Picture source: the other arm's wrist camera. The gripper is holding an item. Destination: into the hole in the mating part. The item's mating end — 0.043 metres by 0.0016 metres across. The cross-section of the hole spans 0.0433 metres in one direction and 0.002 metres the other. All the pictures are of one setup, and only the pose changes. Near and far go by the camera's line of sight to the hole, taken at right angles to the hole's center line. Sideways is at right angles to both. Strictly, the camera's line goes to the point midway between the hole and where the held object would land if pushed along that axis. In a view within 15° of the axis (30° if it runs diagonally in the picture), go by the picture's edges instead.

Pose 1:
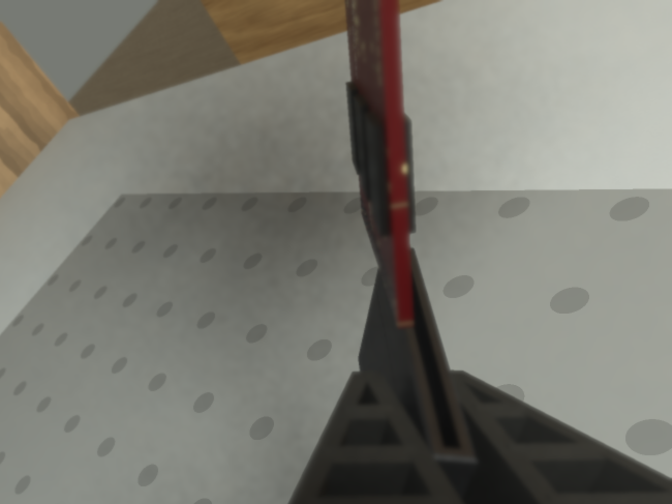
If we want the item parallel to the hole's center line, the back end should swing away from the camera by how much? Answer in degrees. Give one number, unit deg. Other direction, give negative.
-7

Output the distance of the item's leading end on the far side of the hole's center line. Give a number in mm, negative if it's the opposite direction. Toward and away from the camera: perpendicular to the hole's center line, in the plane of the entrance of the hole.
5.7

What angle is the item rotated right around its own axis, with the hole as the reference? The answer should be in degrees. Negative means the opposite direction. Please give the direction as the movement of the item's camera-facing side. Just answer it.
0

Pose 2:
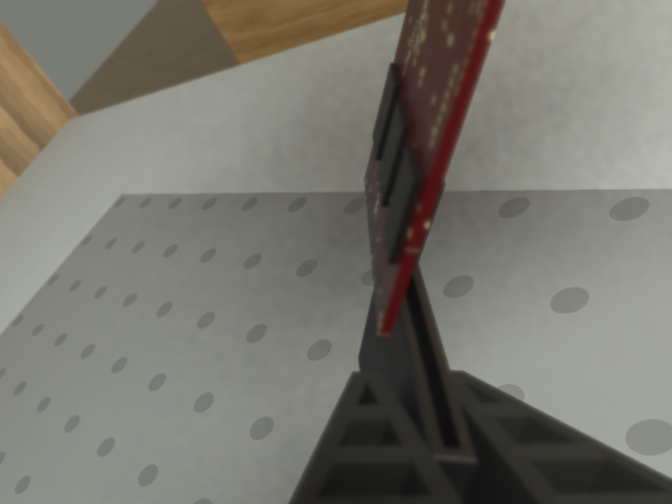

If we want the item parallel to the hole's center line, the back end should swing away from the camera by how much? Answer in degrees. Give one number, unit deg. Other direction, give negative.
3

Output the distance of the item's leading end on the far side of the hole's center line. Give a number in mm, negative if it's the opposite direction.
17.4

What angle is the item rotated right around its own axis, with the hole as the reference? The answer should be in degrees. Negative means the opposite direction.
-2

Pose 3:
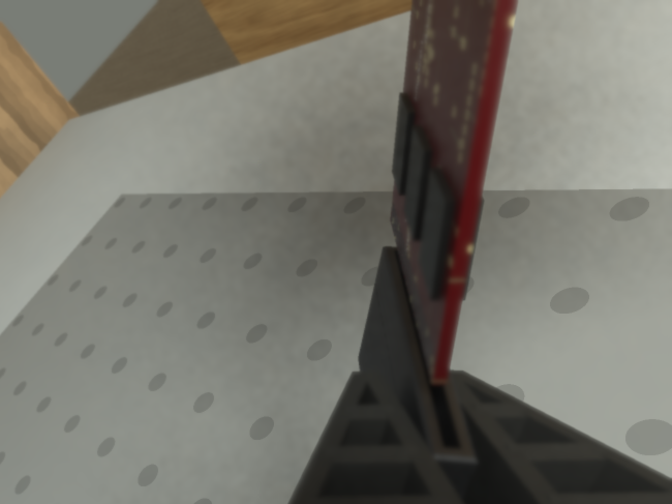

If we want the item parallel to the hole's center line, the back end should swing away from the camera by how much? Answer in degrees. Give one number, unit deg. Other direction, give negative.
0

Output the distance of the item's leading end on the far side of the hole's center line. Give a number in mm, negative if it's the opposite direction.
6.0

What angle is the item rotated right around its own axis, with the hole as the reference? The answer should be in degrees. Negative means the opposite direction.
-1

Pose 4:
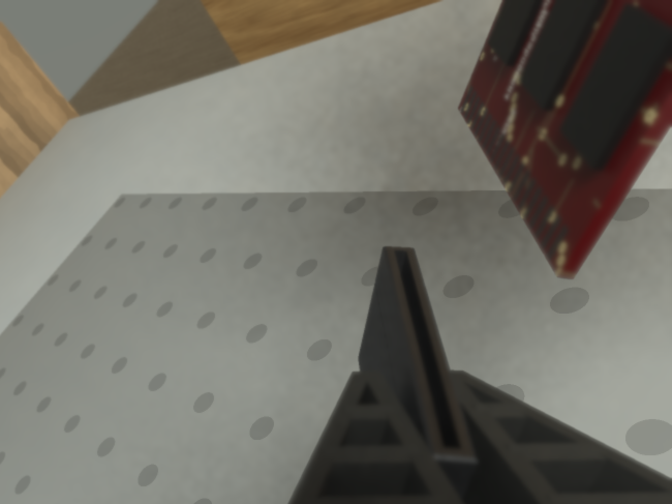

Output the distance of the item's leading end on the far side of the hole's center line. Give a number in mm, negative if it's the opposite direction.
6.8

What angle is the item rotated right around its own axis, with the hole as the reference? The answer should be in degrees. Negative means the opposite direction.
2

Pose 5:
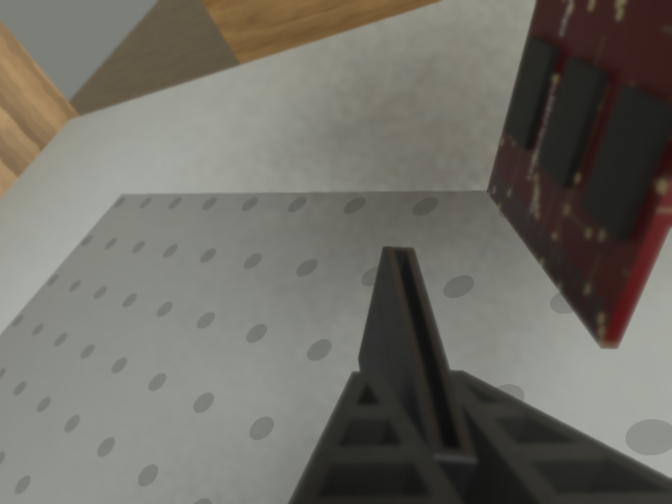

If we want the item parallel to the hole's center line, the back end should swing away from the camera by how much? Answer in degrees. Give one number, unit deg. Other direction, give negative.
-5

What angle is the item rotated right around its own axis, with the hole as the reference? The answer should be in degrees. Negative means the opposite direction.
0

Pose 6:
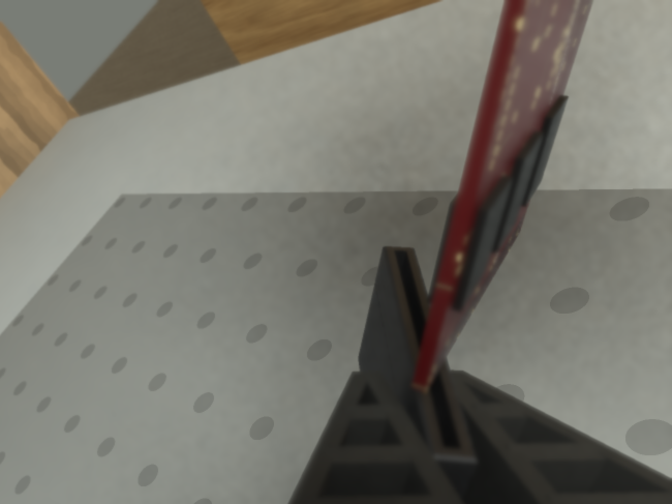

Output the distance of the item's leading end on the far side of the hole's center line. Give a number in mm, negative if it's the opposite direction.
4.4

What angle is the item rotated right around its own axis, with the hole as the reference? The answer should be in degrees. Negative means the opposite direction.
-28

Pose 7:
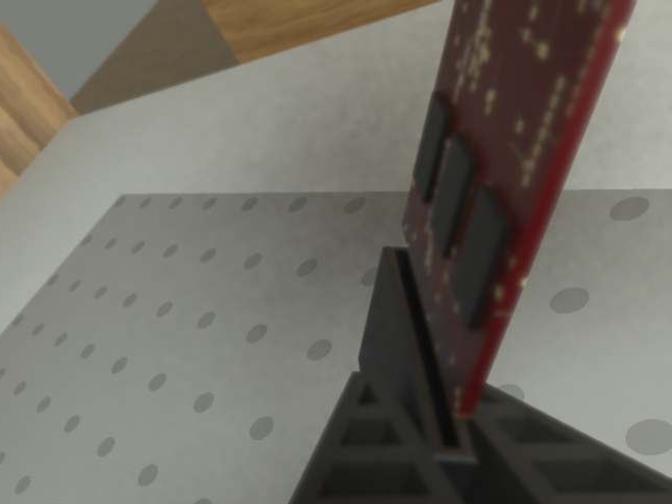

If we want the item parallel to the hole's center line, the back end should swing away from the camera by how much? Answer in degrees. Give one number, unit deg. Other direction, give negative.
0

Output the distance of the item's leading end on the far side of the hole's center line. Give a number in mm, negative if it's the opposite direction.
0.0

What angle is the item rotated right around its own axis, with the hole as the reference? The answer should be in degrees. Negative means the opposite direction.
0

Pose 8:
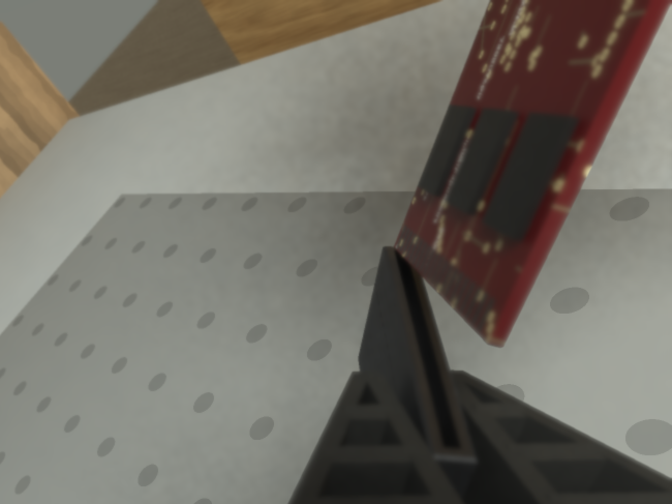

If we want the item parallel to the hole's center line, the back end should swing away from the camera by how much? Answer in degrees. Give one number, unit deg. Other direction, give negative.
-20

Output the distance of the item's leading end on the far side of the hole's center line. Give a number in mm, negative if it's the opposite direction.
0.0

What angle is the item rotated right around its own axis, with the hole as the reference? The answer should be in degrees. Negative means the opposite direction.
0
